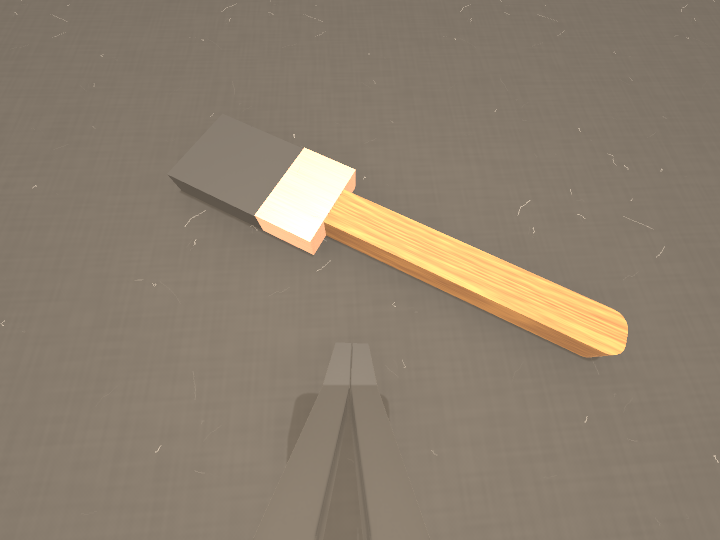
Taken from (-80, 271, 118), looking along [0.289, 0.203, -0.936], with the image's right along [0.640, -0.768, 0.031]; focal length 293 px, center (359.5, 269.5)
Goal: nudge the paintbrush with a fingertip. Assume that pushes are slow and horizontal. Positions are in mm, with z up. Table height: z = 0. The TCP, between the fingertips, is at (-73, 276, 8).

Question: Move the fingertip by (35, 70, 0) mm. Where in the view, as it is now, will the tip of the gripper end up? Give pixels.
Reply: (283, 186)

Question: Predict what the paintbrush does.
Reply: It slides, and turns clockwise by about 15° (seen from above).
